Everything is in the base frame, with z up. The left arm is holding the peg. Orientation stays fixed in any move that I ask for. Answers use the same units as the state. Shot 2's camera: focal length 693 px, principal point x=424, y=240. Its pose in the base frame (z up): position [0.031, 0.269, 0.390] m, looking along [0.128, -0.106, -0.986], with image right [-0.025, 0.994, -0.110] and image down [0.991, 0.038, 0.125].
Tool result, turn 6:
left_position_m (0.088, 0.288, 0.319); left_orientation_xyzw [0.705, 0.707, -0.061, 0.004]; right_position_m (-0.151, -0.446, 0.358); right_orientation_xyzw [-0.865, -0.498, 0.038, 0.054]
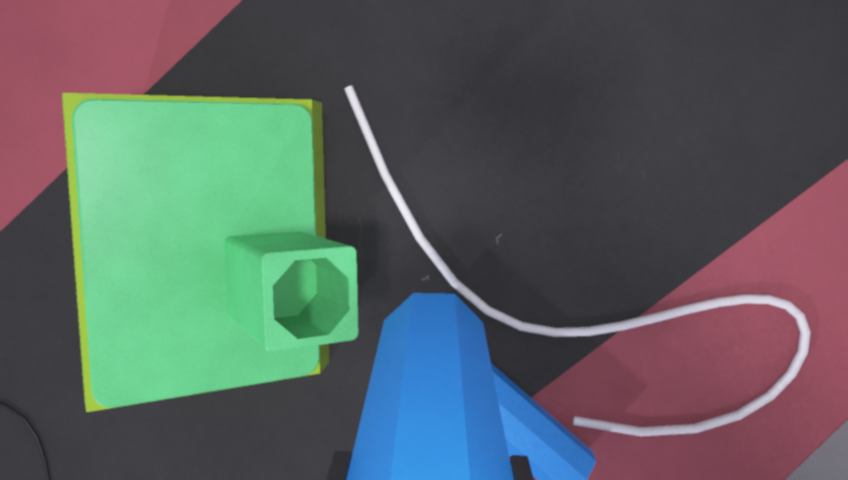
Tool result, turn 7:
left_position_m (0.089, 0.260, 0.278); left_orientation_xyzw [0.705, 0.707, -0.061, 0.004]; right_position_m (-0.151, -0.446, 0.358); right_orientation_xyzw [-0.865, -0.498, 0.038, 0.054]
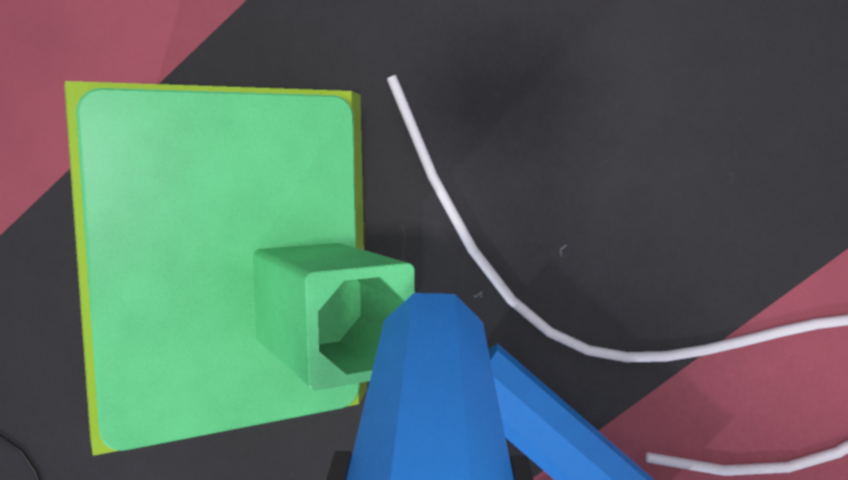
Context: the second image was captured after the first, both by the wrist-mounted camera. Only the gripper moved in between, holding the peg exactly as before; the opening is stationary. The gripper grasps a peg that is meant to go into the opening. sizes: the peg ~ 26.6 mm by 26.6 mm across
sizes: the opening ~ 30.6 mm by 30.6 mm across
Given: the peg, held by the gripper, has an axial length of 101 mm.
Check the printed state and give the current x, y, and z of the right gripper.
(-0.151, -0.446, 0.358)

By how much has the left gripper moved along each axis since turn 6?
(0.001, -0.028, -0.041)
